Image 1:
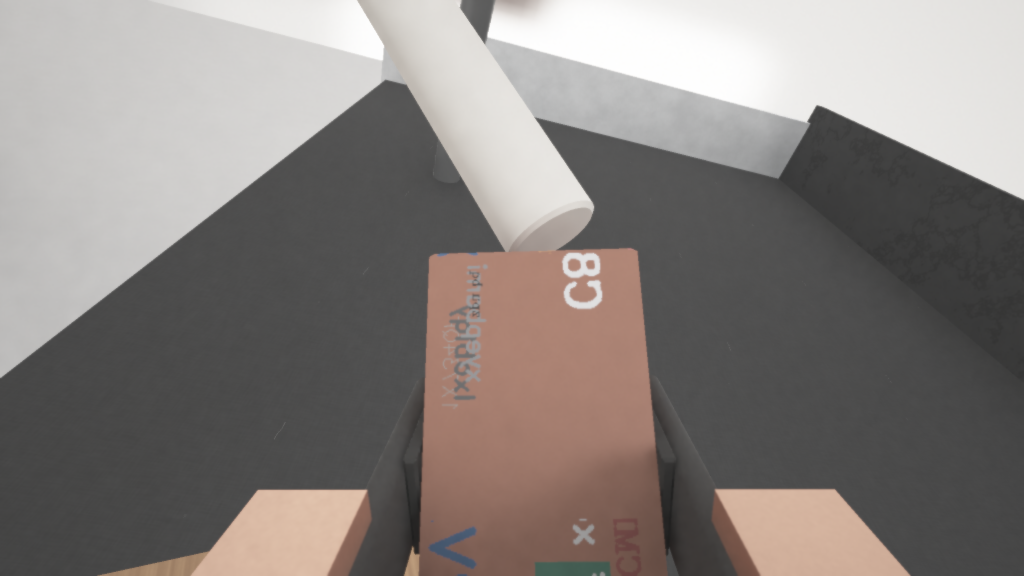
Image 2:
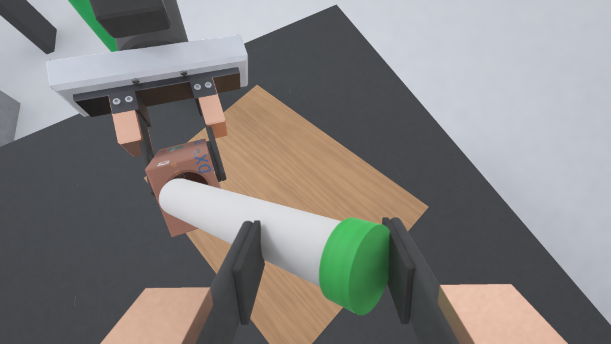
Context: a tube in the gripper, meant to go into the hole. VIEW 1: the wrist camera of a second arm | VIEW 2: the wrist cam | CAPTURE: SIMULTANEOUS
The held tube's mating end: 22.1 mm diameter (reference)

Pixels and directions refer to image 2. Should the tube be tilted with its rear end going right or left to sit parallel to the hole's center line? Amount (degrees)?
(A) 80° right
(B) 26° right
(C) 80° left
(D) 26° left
D
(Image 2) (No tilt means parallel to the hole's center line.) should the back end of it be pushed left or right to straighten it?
left
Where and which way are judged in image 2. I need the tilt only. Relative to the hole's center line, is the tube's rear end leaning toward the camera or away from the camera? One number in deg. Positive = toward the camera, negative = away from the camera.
11
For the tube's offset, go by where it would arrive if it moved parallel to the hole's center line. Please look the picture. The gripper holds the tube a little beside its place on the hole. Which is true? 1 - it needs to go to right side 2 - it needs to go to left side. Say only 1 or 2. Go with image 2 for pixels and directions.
1
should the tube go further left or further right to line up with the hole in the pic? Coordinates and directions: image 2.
further right
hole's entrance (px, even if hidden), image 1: [529, 281]
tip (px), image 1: [553, 236]
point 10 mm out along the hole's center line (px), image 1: [528, 239]
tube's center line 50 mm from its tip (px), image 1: [453, 78]
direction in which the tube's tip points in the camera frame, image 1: [0.48, 0.83, -0.28]
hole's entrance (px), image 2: [189, 191]
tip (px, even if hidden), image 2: [177, 196]
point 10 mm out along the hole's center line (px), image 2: [188, 196]
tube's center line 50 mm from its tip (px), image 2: [223, 213]
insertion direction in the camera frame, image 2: [-0.35, -0.24, 0.91]
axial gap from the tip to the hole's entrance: 10 mm
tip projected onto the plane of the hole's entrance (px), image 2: [178, 191]
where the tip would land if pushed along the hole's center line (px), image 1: [555, 278]
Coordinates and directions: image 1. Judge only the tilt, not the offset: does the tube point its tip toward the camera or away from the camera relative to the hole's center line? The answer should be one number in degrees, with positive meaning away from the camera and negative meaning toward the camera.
-1
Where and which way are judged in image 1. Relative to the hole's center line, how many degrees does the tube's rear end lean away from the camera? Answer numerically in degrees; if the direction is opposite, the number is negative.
1
